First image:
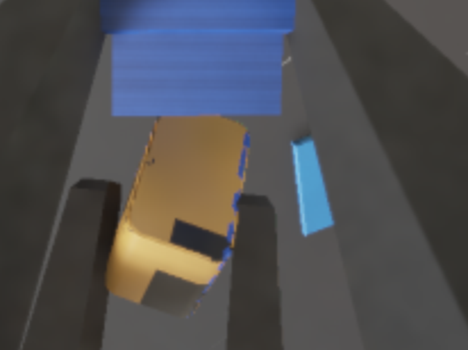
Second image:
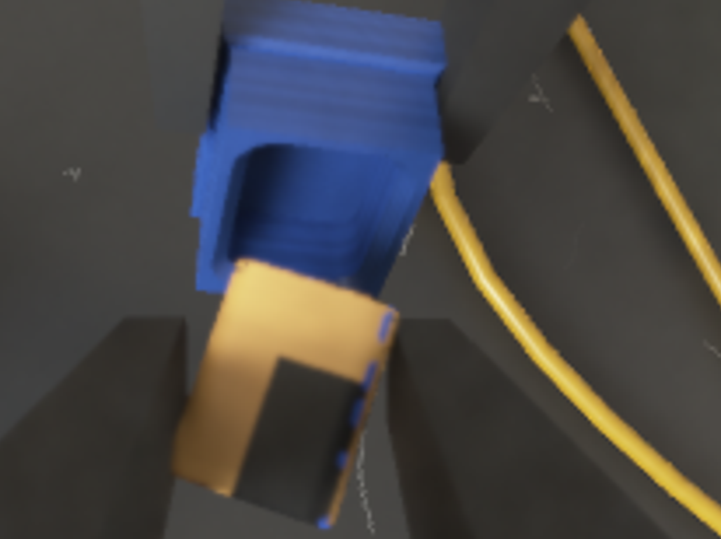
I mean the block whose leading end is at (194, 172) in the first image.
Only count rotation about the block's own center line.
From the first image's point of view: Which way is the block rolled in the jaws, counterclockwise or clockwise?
clockwise
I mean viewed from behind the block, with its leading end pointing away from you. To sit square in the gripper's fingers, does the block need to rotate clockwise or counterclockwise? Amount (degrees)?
clockwise, 4°
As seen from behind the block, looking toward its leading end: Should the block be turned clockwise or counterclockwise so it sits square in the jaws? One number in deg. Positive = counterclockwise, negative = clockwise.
-4
